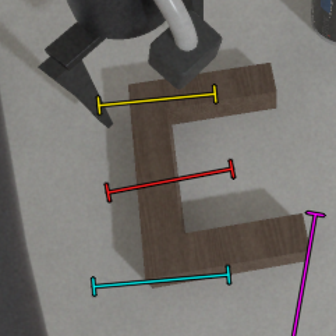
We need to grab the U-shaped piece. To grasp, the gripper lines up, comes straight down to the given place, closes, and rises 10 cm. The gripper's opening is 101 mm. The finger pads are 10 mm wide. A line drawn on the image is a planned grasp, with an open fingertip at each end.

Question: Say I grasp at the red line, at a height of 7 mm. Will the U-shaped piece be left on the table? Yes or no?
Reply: No
